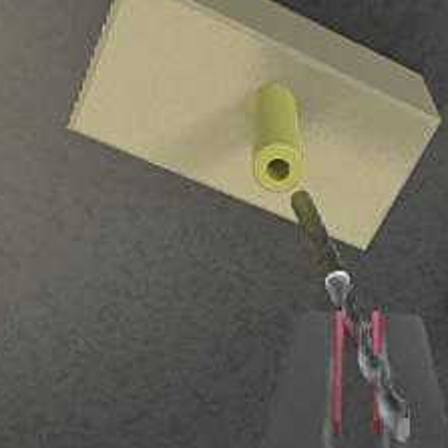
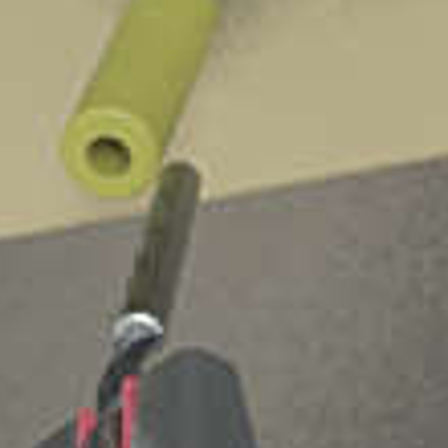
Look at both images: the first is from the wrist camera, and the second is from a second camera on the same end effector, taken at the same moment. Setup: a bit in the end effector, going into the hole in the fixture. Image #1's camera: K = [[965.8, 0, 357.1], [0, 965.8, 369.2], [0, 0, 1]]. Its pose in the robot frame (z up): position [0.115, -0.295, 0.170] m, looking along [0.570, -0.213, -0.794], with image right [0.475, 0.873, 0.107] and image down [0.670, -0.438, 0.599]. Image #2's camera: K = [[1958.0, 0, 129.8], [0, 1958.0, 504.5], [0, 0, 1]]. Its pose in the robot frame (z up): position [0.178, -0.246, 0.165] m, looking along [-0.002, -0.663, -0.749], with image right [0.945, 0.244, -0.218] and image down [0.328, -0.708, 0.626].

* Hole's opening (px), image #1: (278, 169)
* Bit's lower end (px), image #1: (300, 199)
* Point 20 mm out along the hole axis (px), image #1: (285, 240)
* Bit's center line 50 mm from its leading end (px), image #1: (397, 415)
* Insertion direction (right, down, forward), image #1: [-0.11, -0.60, 0.79]
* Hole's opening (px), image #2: (108, 157)
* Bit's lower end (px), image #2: (180, 180)
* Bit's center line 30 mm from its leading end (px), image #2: (124, 392)
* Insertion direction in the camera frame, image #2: [0.22, -0.63, 0.75]
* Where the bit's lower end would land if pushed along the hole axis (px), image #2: (181, 177)
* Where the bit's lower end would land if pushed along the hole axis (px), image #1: (300, 198)
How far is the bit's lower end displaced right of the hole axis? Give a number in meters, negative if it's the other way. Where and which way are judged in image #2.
0.0053
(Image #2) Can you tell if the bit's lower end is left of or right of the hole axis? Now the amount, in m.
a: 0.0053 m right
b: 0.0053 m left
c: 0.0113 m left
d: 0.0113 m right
a
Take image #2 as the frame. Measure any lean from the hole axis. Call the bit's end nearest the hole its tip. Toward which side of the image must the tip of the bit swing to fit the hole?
Right
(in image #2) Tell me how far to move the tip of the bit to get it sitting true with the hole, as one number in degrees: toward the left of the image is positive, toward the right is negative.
-3°
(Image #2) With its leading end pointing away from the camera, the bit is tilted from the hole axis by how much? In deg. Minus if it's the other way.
7
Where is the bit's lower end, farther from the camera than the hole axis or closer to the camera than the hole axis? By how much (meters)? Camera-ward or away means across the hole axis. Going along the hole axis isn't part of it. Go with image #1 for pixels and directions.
Farther, 0.0047 m
